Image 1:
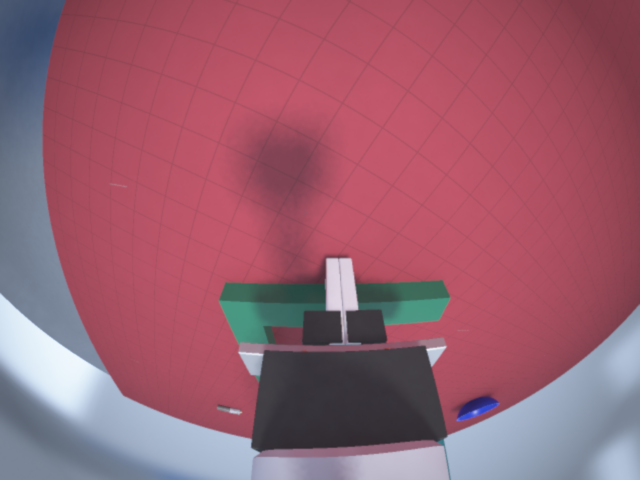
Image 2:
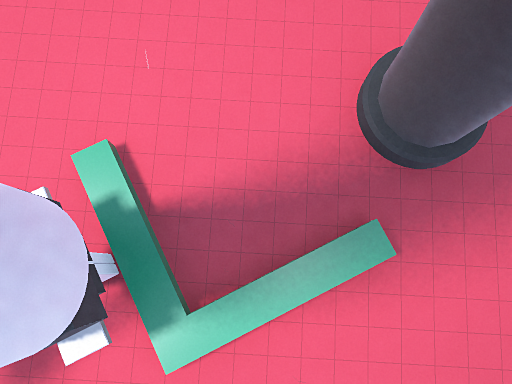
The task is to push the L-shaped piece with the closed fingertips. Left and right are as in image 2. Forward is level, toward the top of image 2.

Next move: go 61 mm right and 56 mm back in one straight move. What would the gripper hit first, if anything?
The L-shaped piece
